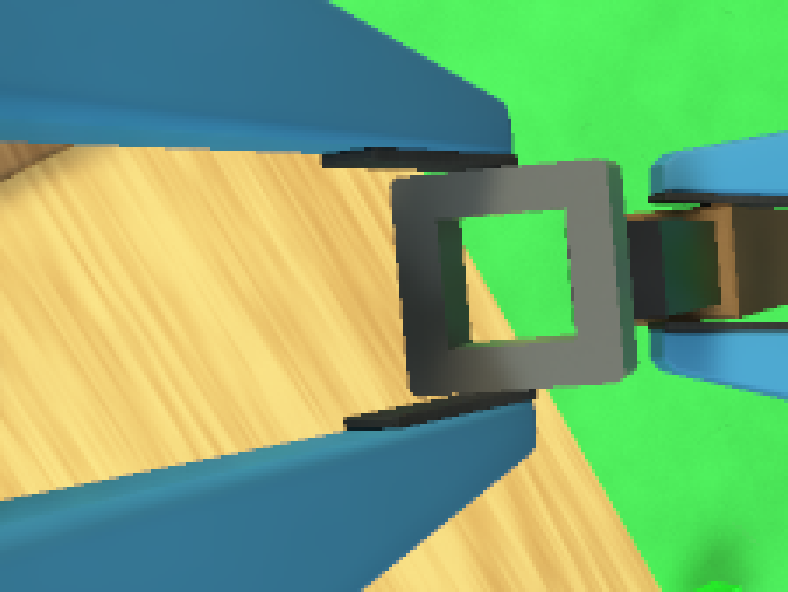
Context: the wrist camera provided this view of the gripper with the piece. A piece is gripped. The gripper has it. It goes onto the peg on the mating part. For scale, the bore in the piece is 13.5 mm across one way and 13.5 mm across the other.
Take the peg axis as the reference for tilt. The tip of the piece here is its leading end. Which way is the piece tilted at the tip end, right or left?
Left

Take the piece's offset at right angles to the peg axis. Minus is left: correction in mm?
6 mm

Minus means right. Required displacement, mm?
-6 mm

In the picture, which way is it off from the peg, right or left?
left
